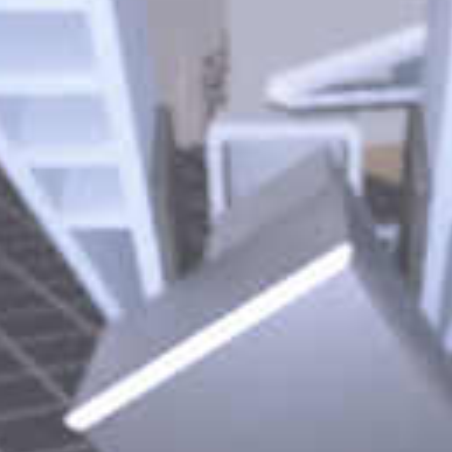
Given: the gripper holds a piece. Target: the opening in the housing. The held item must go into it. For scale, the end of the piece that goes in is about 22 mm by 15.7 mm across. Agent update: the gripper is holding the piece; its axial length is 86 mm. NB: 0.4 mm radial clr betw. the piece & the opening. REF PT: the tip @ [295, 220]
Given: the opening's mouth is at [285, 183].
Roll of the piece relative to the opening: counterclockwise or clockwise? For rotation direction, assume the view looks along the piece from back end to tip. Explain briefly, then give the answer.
Across its tip, its midline runs from [239, 256] to [352, 184]
Matched to the opening, that would run from [227, 222] to [362, 219]
So it's rolled about 32° counterclockwise
So: Counterclockwise
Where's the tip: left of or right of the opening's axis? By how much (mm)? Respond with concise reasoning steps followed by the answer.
Tip at [295, 220], opening at [285, 183]
Gap along the axis ≈ 24.9 mm
Pushed straight in, it lands at [295, 190]
Its miss has a component of 9.1 px right
Scale that way ≈ 5.48 px/mm
Offset = 9.1 / 5.48 = 1.7 mm
So: Right, 1.7 mm
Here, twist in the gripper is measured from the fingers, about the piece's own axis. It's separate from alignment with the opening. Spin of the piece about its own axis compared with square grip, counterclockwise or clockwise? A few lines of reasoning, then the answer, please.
Across its tip, its midline runs from [239, 256] to [352, 184]
Square in the fingers, that would run from [227, 222] to [362, 219]
So it's rolled about 32° counterclockwise
So: Counterclockwise
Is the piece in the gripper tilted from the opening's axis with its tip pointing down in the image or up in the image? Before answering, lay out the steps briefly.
Tip at [295, 220]
50 mm back along its center line: [296, 330]
If it were straight, that would be at [295, 311]
The difference has a component of 18.4 px down in the image
At about 7.83 px/mm, that's 18.4 / 7.83 = 2.3 mm
Its back end leans asin(2.3 / 50) = 3° that way, so its tip points up in the image
So: Up
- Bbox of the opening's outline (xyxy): [220, 136, 348, 229]
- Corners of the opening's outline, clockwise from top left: [220, 138], [348, 136], [348, 227], [225, 229]
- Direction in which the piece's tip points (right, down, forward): [-0.04, -0.43, 0.90]
